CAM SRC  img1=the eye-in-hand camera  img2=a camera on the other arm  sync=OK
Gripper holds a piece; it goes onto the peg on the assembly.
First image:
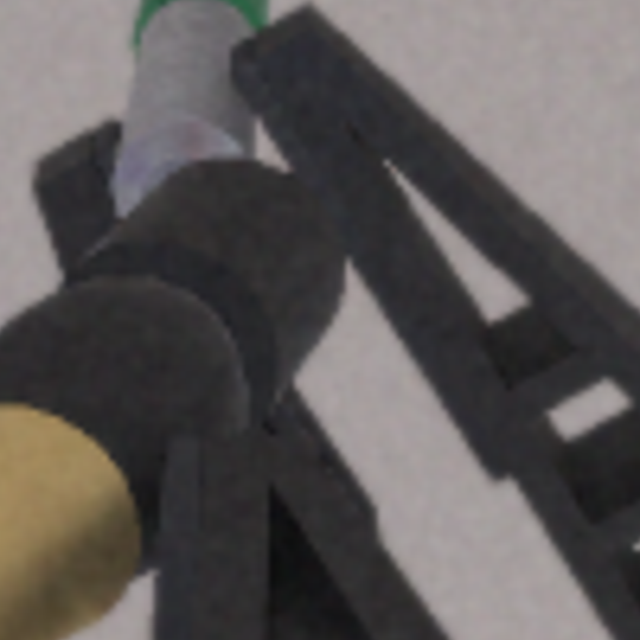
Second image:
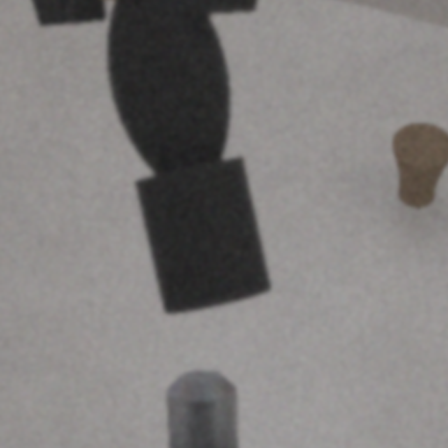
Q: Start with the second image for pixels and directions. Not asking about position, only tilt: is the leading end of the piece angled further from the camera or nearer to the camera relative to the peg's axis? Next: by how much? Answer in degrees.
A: 9 degrees nearer
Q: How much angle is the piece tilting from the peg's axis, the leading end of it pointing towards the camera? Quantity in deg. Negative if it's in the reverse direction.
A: 9
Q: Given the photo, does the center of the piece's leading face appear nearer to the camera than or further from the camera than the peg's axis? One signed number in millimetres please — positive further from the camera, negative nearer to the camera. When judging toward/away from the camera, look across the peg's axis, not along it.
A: -3
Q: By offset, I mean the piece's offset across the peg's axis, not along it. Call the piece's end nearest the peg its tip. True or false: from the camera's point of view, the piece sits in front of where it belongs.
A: True
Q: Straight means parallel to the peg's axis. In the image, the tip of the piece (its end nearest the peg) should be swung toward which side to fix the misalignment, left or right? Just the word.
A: left
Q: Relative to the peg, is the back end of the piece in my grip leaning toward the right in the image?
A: No
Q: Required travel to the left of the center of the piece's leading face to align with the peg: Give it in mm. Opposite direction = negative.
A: 2
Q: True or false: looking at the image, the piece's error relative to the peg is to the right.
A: True
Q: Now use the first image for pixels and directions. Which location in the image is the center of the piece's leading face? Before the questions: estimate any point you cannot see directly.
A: (238, 262)
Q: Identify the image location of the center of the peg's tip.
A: (182, 197)
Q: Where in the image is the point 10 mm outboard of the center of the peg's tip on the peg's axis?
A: (177, 251)
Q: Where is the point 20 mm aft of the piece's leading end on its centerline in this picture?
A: (133, 387)
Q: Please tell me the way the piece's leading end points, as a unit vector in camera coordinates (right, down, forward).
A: [0.24, -0.27, 0.93]
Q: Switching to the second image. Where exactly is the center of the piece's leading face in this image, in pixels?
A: (218, 301)
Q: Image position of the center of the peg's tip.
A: (201, 376)
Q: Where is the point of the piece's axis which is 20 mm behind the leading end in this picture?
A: (180, 130)
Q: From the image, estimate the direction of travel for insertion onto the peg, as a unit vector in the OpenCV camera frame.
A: [0.00, 0.95, 0.30]
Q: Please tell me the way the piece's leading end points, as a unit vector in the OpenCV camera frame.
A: [0.21, 0.96, 0.17]
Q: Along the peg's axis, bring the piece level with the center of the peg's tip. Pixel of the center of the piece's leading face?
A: (220, 382)
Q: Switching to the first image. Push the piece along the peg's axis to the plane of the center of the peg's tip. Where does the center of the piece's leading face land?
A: (240, 209)
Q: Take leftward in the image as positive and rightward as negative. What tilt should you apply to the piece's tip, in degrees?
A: 14°
